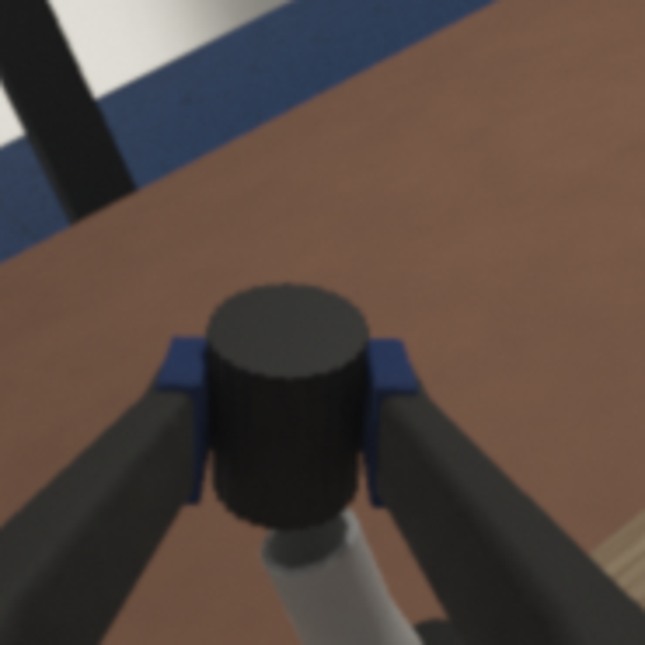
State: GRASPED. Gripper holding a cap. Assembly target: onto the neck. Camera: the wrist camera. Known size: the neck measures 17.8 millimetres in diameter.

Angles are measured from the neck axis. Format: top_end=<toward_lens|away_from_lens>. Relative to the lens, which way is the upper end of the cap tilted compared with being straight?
top_end=toward_lens
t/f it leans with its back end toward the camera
true
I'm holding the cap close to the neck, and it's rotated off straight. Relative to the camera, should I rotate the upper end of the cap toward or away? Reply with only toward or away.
away
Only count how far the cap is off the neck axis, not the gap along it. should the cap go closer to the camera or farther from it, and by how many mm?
closer to the camera, 2.6 mm
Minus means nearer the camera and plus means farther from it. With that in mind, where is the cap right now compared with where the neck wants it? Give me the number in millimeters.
+2.6 mm
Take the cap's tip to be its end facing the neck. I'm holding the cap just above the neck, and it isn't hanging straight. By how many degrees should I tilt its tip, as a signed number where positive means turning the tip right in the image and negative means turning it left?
18°
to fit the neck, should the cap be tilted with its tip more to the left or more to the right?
right
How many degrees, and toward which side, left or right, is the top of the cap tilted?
18 degrees, right
